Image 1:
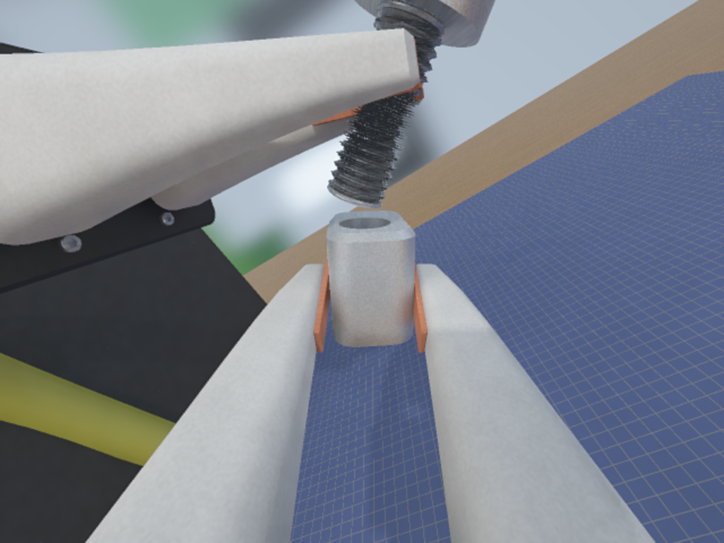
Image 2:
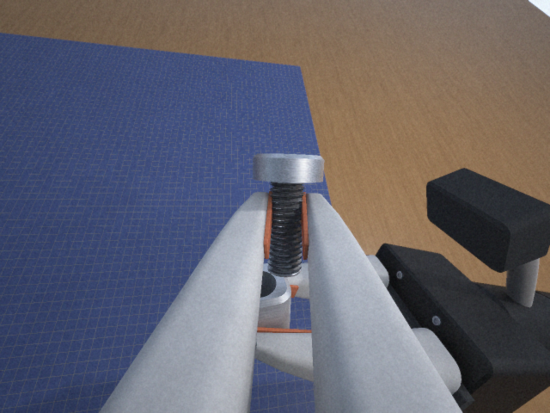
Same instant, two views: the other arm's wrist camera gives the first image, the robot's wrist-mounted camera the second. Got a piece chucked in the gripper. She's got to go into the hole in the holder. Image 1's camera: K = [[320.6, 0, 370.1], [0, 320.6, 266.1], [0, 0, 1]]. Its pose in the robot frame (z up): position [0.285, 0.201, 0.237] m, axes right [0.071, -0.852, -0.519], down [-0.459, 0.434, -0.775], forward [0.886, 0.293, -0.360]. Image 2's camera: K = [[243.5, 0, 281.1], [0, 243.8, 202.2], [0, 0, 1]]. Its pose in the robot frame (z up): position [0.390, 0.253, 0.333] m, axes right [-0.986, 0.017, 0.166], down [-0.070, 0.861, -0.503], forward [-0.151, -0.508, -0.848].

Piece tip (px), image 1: [354, 197]
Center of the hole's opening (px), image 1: [364, 222]
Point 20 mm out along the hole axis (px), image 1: [362, 155]
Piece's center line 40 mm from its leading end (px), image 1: [410, 24]
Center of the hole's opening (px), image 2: [259, 283]
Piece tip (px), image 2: [284, 270]
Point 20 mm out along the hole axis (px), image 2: [257, 251]
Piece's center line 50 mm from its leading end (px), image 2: [288, 159]
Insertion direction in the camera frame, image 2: [-0.01, 0.86, 0.50]
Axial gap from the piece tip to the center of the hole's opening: 9.5 mm
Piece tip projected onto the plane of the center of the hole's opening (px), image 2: [283, 284]
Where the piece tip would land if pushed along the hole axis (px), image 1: [355, 232]
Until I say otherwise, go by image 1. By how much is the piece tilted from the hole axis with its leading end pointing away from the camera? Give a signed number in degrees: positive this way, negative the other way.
5.8
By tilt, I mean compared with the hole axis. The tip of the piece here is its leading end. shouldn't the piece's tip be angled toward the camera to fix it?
yes
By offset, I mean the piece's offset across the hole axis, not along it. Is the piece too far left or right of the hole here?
left
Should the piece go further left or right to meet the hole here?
right
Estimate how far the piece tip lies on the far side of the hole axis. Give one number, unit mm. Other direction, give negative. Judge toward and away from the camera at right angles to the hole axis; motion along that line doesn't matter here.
-11.5
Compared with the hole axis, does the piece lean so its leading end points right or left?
Left
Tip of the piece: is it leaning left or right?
Left.
